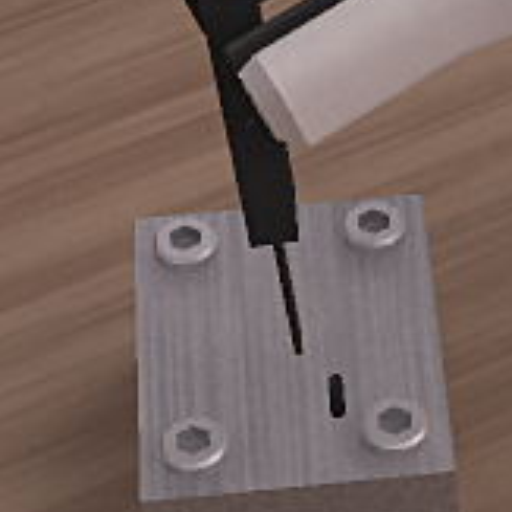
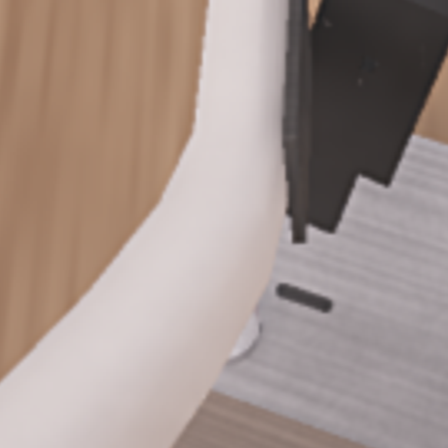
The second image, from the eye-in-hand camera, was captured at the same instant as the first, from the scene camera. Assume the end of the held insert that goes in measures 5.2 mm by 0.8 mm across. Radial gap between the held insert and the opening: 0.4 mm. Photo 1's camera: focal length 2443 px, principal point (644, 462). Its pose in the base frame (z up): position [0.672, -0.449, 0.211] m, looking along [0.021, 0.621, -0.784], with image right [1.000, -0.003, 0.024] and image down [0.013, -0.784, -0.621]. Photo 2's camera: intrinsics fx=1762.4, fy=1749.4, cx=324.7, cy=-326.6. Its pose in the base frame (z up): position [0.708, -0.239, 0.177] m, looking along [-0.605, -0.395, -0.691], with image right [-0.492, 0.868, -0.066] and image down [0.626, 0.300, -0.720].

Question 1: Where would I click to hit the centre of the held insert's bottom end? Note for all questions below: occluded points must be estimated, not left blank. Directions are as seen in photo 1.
(297, 340)
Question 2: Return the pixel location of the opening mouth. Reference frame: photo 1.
(336, 395)
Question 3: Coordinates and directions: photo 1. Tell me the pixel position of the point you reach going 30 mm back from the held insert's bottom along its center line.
(244, 73)
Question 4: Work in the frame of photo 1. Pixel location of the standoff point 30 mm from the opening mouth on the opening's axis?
(312, 186)
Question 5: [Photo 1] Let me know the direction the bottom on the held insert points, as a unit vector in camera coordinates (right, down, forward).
[0.08, 0.78, 0.62]
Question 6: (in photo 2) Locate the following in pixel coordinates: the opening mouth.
(304, 297)
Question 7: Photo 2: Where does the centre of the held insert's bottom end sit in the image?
(309, 221)
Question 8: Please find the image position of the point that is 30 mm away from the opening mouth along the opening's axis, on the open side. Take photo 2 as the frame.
(277, 127)
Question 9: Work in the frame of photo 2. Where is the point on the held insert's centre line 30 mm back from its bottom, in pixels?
(376, 47)
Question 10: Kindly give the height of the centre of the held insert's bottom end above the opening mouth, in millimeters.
8.9 mm
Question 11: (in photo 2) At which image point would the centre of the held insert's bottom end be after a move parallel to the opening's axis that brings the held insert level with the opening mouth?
(316, 268)
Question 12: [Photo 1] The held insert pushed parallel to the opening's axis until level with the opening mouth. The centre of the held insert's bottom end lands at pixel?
(305, 398)
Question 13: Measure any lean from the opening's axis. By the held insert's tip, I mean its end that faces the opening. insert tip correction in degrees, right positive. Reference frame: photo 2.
14
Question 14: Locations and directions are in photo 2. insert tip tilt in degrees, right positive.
-14
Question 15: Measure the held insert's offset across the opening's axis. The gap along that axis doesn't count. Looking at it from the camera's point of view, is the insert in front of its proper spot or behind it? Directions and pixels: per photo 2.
behind
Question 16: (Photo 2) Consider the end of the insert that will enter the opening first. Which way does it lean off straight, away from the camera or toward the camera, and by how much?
Away from the camera, 4°
